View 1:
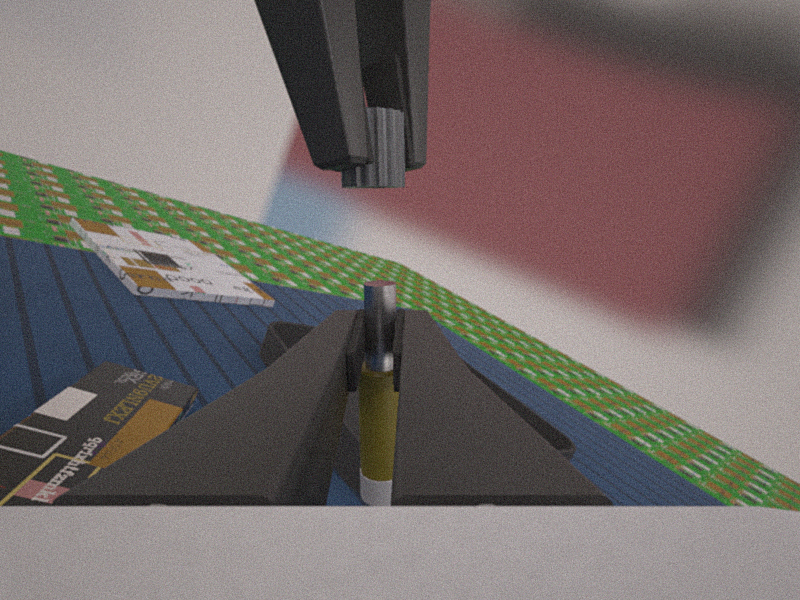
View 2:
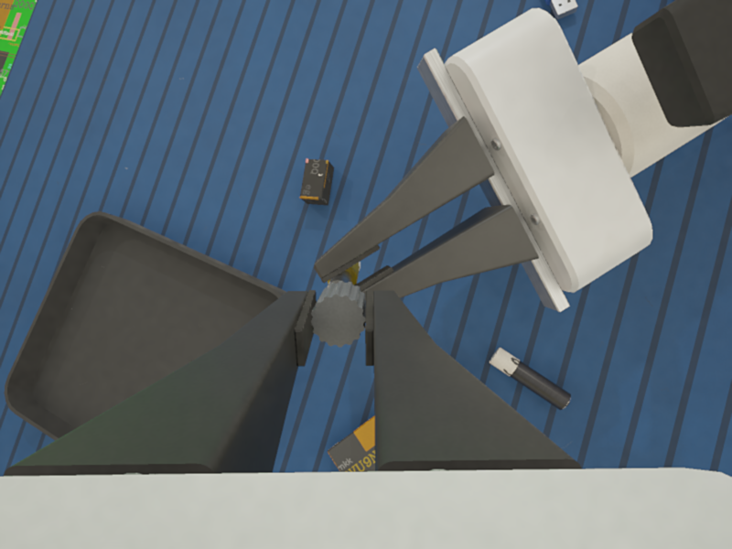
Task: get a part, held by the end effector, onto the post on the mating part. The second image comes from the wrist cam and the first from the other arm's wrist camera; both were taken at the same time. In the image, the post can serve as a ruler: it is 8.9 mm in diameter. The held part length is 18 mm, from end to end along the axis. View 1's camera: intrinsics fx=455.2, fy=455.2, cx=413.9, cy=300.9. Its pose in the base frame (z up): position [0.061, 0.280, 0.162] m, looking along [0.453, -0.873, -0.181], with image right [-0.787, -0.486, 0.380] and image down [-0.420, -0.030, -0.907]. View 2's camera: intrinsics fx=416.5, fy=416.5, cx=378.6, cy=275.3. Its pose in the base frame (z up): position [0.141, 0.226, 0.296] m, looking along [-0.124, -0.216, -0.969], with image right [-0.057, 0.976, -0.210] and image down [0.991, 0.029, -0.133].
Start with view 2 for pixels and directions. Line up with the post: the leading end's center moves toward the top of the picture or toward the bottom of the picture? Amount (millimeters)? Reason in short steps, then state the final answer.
Leading end at (343, 304), post at (337, 291)
Gap along the axis ≈ 25.6 mm
Pushed straight on, it lands at (347, 288)
Its miss has a component of 3.3 px toward the top of the picture
Scale that way ≈ 2.49 px/mm
Offset = 3.3 / 2.49 = 1.3 mm
=> Down, 1.3 mm
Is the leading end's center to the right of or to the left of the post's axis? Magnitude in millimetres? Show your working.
Leading end at (343, 304), post at (337, 291)
Gap along the axis ≈ 25.6 mm
Pushed straight on, it lands at (347, 288)
Its miss has a component of 9.9 px to the right
Scale that way ≈ 2.55 px/mm
Offset = 9.9 / 2.55 = 3.9 mm
=> Right, 3.9 mm
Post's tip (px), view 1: (379, 283)
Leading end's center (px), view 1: (373, 187)
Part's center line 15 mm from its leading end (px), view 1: (371, 124)
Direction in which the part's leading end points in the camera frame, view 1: [0.02, 0.98, 0.21]
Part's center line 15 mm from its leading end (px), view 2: (338, 318)
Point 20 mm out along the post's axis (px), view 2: (332, 304)
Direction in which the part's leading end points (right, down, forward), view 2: [0.00, -0.21, 0.98]
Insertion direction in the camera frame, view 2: [-0.02, -0.18, 0.98]
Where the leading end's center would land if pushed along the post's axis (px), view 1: (375, 286)
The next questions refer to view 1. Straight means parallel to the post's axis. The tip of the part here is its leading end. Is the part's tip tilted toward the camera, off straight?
Yes.
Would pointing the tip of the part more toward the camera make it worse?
Yes
